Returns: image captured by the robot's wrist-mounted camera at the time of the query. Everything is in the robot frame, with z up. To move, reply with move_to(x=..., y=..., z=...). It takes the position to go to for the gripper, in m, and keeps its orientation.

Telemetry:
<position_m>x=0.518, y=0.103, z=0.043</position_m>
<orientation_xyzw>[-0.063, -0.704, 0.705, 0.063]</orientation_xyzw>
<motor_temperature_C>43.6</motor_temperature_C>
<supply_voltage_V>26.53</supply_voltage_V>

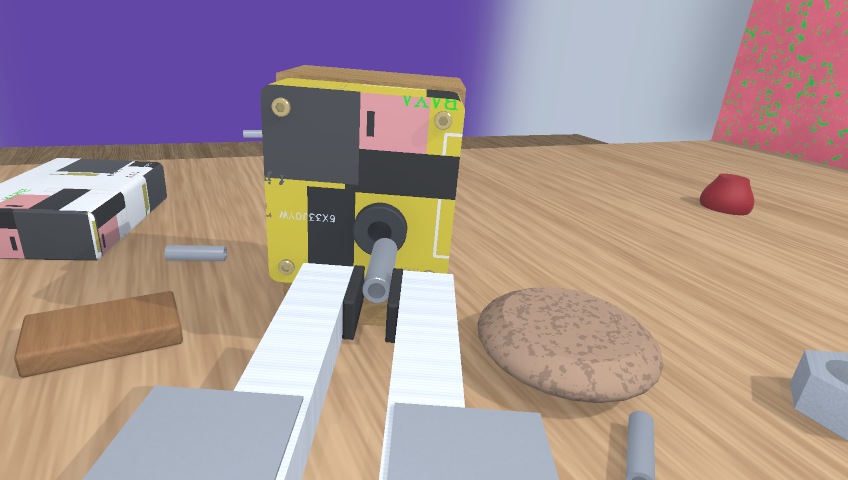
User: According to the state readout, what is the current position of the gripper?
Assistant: x=0.518, y=0.103, z=0.043
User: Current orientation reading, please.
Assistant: [-0.063, -0.704, 0.705, 0.063]
